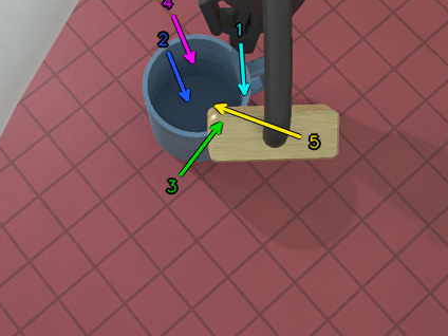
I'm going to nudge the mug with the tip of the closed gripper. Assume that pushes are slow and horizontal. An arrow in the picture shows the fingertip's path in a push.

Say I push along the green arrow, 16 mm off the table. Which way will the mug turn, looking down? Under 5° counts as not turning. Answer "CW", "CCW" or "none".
CCW

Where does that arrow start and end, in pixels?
From [180, 174] to [220, 123]
